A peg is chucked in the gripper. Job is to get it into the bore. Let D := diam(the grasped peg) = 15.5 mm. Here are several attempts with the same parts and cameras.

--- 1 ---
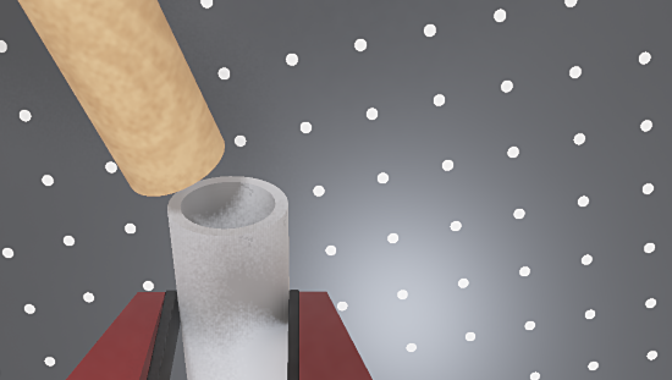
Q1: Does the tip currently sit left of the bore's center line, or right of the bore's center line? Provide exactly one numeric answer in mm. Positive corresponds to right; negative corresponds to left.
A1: -7.5
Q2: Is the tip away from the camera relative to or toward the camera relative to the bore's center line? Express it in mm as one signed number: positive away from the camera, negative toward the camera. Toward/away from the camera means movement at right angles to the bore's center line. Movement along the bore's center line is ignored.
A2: -6.9
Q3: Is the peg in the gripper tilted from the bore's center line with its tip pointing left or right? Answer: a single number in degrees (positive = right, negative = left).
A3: +19
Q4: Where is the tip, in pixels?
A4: (176, 161)
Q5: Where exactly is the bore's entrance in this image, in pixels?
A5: (228, 204)
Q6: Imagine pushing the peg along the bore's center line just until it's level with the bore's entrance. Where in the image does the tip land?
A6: (183, 228)

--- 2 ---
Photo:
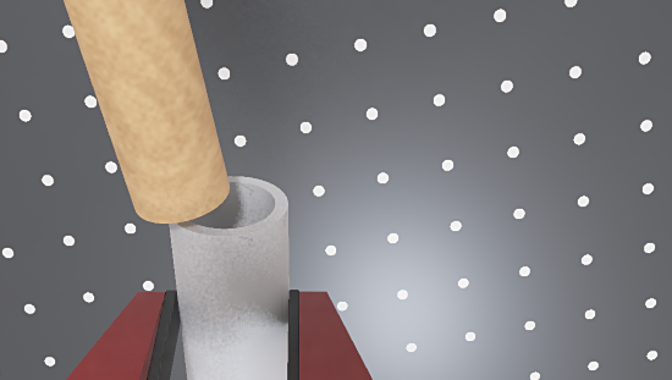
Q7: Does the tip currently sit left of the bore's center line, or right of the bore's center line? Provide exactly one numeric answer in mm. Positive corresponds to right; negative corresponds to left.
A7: -7.3
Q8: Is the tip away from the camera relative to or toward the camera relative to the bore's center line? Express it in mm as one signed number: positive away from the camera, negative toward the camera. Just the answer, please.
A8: -2.5
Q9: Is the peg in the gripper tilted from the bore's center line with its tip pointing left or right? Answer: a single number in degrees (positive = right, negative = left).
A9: +9
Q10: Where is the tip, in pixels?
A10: (182, 195)
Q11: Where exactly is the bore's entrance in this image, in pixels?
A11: (228, 204)
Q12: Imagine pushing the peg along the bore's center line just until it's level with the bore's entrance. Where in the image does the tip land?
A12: (184, 214)

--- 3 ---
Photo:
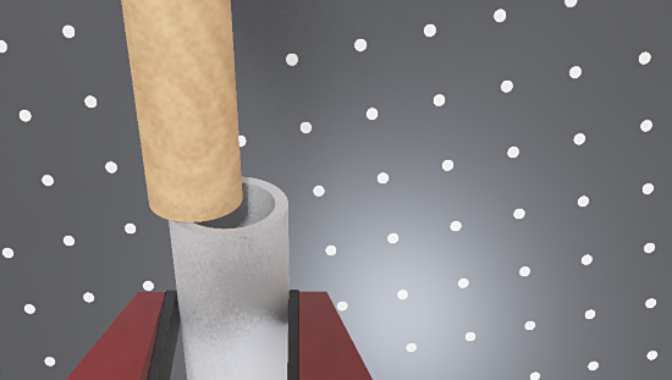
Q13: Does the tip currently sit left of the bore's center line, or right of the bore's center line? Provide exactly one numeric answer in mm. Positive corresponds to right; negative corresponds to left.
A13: -5.2
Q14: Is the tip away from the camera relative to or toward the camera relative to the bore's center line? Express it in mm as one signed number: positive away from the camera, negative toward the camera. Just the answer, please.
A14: +1.8
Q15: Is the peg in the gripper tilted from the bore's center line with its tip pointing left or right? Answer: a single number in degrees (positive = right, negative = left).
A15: 0
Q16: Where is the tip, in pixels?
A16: (196, 199)
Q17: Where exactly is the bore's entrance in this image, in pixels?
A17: (228, 204)
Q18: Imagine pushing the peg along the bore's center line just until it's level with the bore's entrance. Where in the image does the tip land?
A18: (196, 201)

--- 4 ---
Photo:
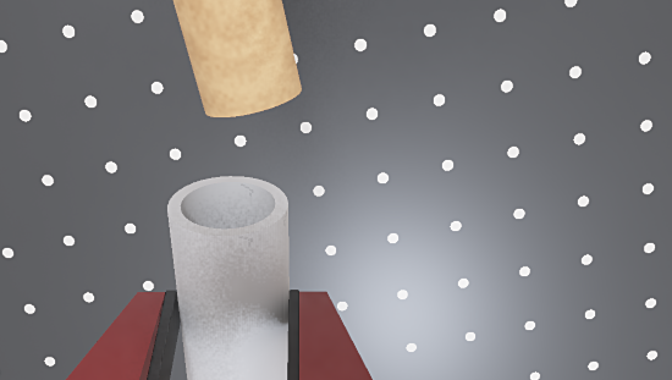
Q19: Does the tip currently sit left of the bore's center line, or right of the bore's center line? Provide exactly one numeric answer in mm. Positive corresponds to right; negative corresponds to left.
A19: +4.9
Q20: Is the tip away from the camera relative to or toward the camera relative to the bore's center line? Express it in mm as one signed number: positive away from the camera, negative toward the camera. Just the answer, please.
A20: +2.3
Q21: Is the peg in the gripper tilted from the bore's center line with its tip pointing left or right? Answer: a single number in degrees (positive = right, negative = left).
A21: +12
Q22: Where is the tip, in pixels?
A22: (253, 100)
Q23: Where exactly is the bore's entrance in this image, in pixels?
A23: (228, 204)
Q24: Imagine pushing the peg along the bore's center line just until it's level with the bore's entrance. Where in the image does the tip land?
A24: (257, 196)

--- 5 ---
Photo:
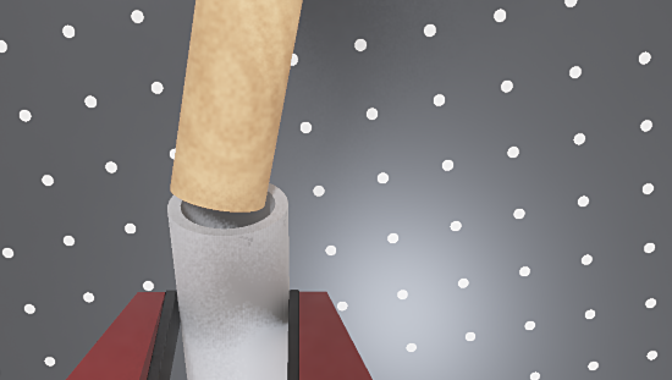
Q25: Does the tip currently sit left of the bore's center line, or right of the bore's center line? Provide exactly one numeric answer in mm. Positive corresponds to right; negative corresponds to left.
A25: -1.5
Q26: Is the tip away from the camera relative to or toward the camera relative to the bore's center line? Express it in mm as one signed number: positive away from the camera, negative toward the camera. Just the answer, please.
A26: -1.5
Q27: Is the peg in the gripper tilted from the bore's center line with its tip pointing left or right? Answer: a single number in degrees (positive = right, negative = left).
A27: -13
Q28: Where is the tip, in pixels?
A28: (218, 195)
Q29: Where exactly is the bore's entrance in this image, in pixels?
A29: (228, 204)
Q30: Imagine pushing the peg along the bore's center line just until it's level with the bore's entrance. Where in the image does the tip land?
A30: (219, 209)

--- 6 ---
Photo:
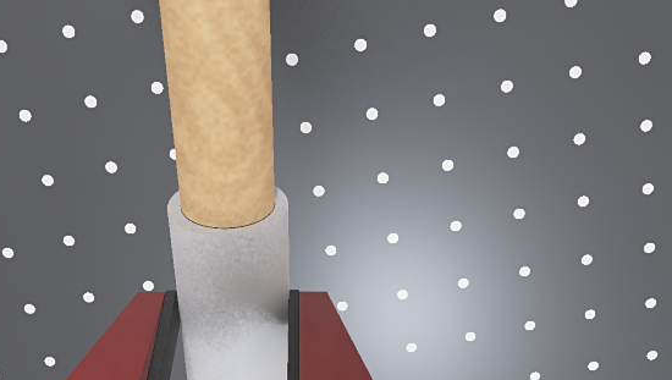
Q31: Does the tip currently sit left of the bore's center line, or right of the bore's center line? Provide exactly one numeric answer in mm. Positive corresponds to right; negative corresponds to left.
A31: 0.0
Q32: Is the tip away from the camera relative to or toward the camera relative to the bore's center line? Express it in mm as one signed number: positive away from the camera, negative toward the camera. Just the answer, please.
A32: 0.0
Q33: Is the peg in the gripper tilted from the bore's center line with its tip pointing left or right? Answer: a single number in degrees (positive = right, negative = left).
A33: 0
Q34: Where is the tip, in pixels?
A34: (228, 203)
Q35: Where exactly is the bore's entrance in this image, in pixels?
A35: (228, 204)
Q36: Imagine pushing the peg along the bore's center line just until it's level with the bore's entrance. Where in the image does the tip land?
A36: (228, 204)

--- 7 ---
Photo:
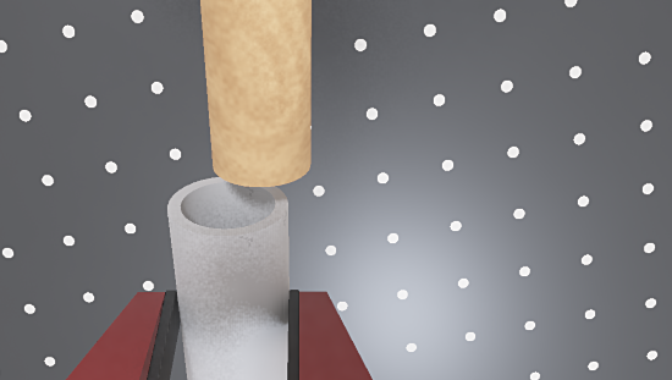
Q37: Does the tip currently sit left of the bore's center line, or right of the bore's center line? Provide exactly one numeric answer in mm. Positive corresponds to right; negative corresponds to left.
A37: +5.8
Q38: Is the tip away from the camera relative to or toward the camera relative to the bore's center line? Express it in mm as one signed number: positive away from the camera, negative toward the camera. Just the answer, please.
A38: -2.2
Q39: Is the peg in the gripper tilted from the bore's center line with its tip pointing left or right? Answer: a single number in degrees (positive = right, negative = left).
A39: 0
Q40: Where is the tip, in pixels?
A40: (261, 163)
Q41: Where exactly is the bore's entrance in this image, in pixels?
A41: (228, 204)
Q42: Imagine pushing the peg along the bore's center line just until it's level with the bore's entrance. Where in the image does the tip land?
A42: (263, 209)

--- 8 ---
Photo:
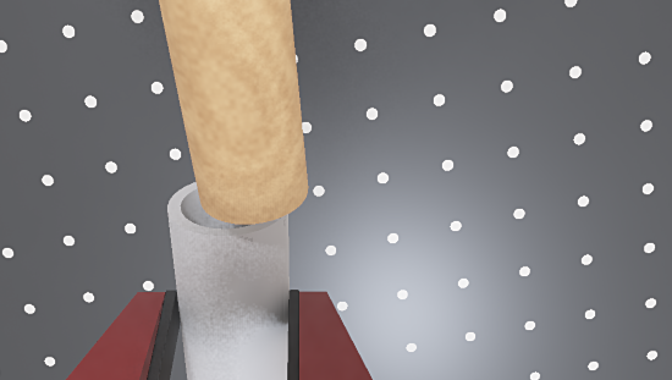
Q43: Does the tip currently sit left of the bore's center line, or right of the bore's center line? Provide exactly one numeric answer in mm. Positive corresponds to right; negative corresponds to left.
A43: +4.1
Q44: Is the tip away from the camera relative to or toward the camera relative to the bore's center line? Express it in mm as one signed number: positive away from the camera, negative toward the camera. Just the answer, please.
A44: -16.0
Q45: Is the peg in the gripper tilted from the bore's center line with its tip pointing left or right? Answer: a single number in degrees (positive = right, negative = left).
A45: +5
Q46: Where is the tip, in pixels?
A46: (254, 192)
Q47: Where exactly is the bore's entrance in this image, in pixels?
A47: (228, 204)
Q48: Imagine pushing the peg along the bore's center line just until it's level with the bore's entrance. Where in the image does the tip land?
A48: (256, 255)
